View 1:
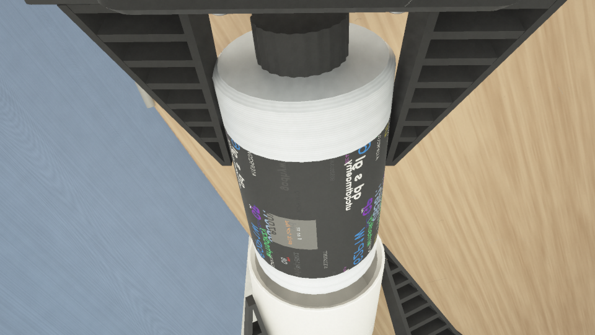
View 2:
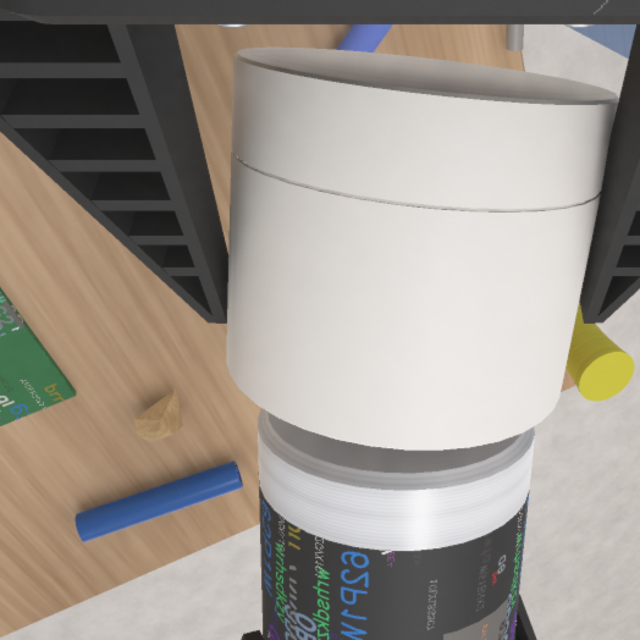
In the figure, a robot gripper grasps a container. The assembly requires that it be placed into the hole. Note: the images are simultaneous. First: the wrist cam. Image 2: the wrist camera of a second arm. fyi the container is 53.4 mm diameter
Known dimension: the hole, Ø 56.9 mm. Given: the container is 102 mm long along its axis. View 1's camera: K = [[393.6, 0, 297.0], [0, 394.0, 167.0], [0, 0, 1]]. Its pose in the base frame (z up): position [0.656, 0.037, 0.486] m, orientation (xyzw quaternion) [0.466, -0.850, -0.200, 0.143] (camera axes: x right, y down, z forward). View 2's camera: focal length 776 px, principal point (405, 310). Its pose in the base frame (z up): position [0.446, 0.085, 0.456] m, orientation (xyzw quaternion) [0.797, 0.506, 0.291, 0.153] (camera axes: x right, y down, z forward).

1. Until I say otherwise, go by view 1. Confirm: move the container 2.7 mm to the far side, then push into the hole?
Not yet. Tilt the container's back end 2° right and 4° to the far side, pivoting on its leading end. Then make that move, and slide it straight in.
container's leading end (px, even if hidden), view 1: (315, 241)
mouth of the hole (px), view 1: (315, 249)
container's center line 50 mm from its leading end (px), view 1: (309, 158)
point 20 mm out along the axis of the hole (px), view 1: (315, 219)
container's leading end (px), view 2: (397, 407)
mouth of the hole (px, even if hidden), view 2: (395, 361)
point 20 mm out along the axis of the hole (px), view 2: (384, 450)
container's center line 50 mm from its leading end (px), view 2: (389, 618)
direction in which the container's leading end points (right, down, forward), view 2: [0.04, -0.95, -0.32]
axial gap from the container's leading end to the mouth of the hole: 8.5 mm
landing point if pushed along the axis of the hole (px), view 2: (401, 367)
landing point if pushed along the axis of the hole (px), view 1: (315, 253)
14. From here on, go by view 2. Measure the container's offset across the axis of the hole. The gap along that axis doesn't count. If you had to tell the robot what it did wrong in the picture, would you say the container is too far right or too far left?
I'd say it's too far right.
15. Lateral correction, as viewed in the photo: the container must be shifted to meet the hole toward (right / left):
Left
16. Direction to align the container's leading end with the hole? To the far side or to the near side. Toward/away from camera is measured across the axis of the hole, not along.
far side
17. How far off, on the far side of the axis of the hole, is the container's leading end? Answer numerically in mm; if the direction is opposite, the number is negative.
-2.3
